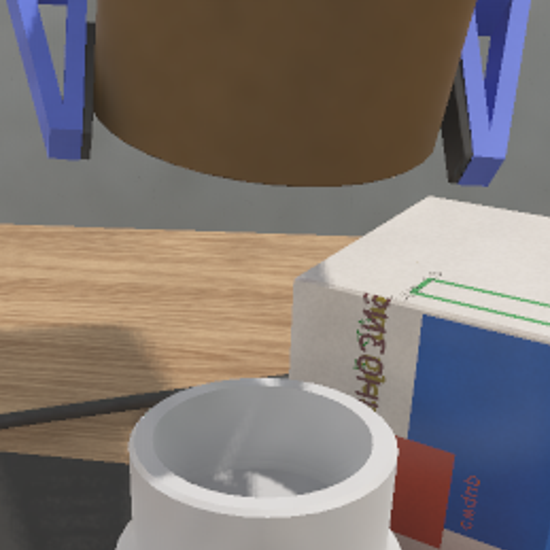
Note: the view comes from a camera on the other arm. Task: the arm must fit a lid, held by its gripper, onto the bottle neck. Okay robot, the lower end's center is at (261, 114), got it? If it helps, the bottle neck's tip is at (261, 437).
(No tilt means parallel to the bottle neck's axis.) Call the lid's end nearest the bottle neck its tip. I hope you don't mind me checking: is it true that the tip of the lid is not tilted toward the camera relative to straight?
Yes
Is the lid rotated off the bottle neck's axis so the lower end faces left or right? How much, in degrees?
Left, 8°
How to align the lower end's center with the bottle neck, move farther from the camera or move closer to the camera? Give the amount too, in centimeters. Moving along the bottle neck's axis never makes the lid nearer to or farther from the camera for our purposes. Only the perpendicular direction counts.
Closer, 0.82 cm
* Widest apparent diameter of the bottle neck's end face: 258 px
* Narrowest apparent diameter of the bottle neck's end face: 131 px
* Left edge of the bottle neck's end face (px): (134, 434)
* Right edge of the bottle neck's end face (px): (392, 439)
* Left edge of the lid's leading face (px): (91, 93)
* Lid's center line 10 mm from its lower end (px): (275, 31)
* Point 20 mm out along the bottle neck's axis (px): (265, 306)
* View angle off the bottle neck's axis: 59°
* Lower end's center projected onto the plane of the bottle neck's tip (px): (253, 408)
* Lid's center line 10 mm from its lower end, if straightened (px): (263, 29)
